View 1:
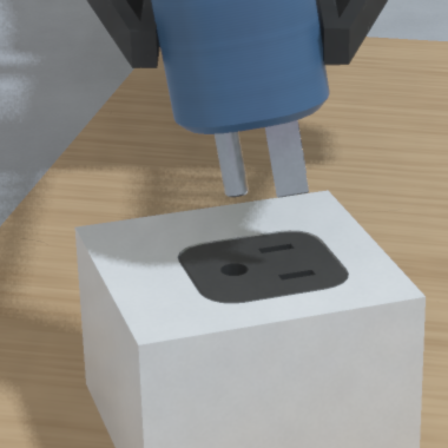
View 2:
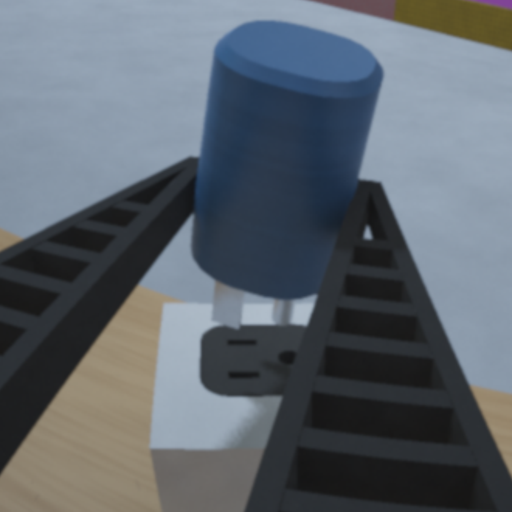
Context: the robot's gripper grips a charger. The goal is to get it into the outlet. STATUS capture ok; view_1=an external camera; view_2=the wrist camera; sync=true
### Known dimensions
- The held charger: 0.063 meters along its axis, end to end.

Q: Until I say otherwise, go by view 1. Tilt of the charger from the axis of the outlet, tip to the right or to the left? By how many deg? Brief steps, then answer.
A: Tip at (266, 189)
30 mm back along its center line: (241, 41)
If it were straight, that would be at (264, 44)
The difference has a component of 24.0 px to the left
At about 5.26 px/mm, that's 24.0 / 5.26 = 4.6 mm
Its rear end leans asin(4.6 / 30) = 9° that way, so its tip points to the right
=> Right, 9 degrees
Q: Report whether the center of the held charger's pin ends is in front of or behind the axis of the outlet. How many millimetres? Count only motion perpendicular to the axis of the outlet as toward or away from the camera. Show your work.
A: View 1: tip at (266, 189), outlet at (262, 265)
View 2: tip at (255, 312), outlet at (264, 358)
Let g be the gap along the axis, d the offset away from view 1's camera, and s the offset to the right in view 1
s ≈ 1.0 mm
In view 1 it looks 15.0 mm out along the axis: 0.9 g + 0.45 d = 15.0
In view 2 it looks 10.2 mm out along the axis: 0.79 g - 0.59 d + 0.16 s = 10.2
Solving: g = 15.1 mm, d = 3.2 mm
=> Behind, 3.2 mm
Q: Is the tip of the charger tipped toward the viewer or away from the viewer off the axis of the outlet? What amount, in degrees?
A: Toward, 7 degrees
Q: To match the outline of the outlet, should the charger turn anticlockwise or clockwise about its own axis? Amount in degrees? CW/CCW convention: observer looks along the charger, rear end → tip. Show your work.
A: Across its tip, its midline runs from (225, 196) to (307, 182)
Matched to the outlet, that would run from (227, 199) to (305, 179)
So it's rolled about 17° clockwise
=> Anticlockwise, 17 degrees
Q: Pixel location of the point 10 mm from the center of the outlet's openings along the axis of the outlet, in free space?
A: (261, 219)
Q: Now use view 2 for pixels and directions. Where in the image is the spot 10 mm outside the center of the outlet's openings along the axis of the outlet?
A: (264, 324)
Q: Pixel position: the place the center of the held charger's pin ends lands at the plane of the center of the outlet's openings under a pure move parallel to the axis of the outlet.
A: (256, 365)
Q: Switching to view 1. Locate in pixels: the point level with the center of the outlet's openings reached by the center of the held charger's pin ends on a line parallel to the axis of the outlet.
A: (267, 258)
